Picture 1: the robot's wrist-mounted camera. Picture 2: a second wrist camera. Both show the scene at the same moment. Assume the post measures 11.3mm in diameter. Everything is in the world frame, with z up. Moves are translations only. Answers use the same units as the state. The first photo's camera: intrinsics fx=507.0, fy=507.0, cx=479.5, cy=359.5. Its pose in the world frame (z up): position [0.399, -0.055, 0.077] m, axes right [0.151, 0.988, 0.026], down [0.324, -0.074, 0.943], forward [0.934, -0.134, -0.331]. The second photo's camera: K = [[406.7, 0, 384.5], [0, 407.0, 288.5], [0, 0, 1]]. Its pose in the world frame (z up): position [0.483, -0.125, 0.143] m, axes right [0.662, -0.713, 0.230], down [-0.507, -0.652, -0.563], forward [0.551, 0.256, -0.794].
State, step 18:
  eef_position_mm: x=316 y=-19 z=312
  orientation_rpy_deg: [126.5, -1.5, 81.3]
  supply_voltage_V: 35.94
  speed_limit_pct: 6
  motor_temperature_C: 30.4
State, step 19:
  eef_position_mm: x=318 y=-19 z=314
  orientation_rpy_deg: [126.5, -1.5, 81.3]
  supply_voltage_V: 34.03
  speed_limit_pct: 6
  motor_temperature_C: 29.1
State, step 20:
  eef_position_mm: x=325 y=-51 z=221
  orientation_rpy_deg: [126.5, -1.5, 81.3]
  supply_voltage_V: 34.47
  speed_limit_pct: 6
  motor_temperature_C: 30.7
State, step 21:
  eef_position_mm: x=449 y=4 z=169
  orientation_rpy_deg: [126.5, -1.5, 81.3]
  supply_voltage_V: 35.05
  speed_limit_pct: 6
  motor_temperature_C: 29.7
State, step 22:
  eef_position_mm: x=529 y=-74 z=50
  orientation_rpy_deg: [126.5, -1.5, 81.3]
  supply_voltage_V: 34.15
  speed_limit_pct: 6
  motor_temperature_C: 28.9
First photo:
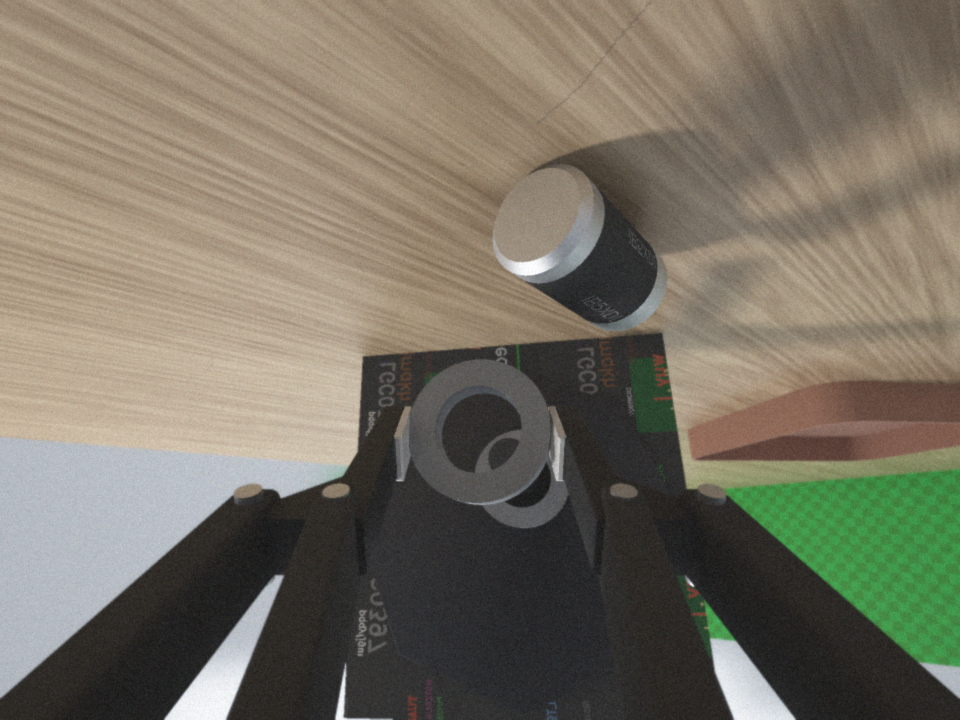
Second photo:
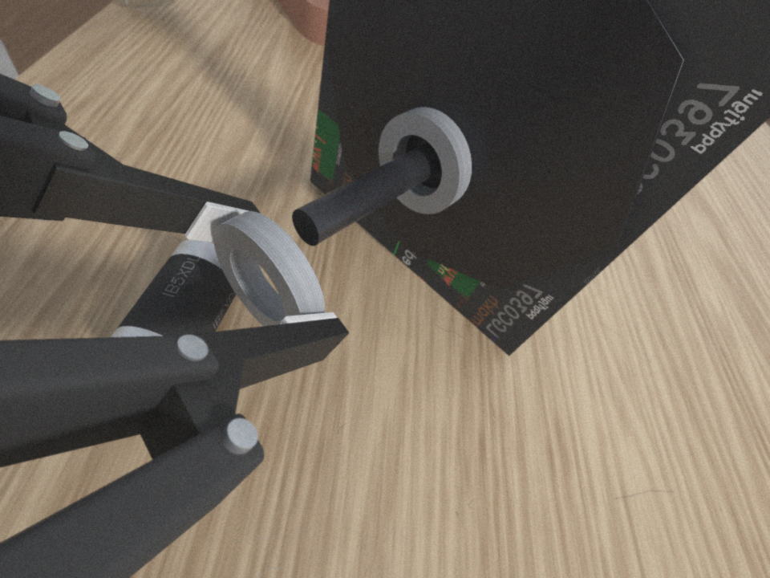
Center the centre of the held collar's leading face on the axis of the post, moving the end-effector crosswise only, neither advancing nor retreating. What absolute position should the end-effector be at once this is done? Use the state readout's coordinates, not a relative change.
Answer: x=529 y=-69 z=55

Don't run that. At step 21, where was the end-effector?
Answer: x=449 y=4 z=169

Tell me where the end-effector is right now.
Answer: x=529 y=-74 z=50
